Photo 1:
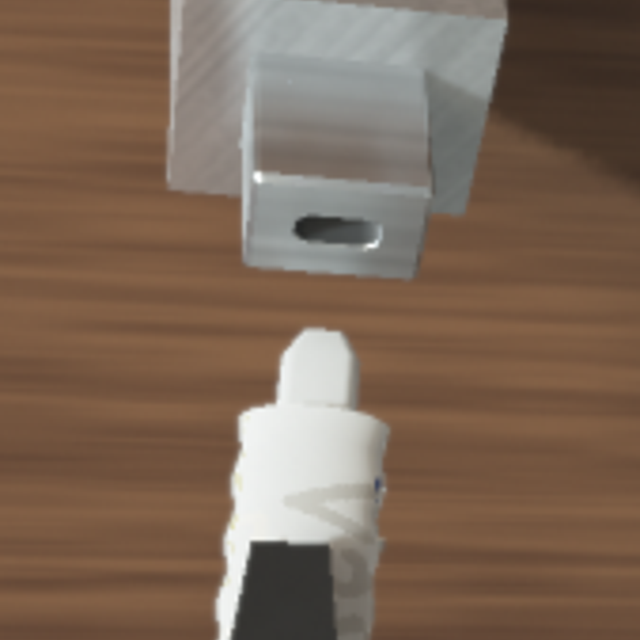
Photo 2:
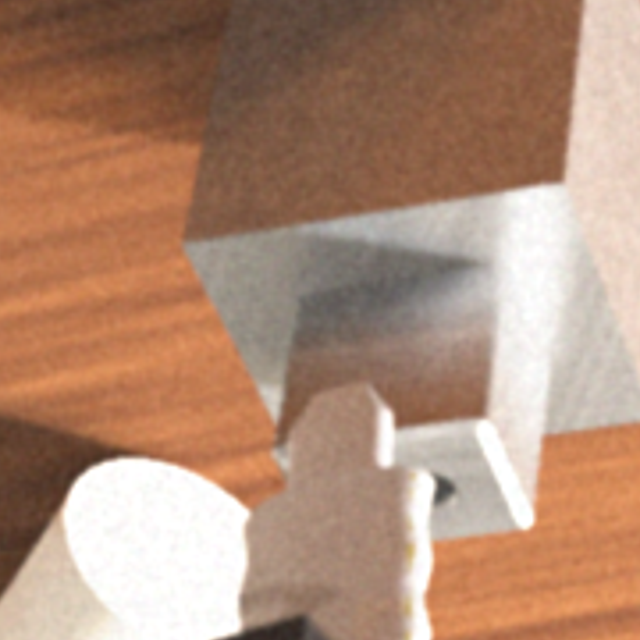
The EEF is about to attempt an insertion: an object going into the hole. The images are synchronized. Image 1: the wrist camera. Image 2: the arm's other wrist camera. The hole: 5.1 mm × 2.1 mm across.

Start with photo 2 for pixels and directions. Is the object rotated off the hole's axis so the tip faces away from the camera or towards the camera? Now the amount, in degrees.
4° away
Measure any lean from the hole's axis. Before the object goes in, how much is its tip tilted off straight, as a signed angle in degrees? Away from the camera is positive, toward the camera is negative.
+4°
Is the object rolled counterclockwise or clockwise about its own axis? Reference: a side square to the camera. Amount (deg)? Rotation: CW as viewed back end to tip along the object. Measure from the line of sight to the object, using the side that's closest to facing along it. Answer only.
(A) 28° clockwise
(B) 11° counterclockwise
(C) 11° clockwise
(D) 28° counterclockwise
D
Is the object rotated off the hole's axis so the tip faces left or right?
Left
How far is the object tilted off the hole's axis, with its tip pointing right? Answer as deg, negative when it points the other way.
-4
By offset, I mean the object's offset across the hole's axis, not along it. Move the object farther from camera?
Yes
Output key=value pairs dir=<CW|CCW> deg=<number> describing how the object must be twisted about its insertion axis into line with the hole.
dir=CW deg=7
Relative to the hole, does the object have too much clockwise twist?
No.
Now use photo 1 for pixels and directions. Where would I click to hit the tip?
[323, 335]
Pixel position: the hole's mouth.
[337, 232]
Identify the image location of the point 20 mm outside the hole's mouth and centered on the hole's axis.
[348, 502]
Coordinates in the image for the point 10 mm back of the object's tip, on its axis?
[311, 465]
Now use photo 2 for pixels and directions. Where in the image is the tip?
[341, 395]
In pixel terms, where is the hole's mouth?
[401, 494]
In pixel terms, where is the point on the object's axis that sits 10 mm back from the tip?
[333, 557]
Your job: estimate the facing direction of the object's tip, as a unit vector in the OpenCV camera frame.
[-0.04, -0.79, 0.62]
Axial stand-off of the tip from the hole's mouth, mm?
1.0 mm
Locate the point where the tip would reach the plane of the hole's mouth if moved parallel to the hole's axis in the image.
[344, 379]
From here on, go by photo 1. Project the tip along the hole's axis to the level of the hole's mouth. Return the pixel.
[323, 323]
